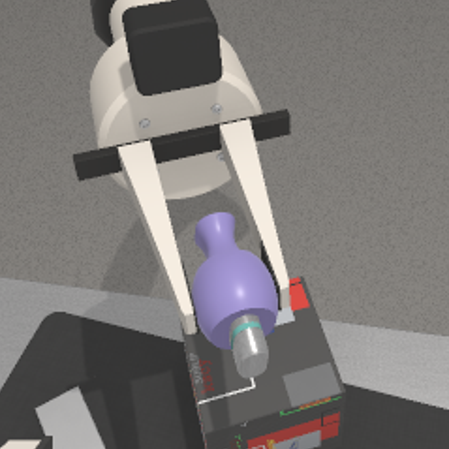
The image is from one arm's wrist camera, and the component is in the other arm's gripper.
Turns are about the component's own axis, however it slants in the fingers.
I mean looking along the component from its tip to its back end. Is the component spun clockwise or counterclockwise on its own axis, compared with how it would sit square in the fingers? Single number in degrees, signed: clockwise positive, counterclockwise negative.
7
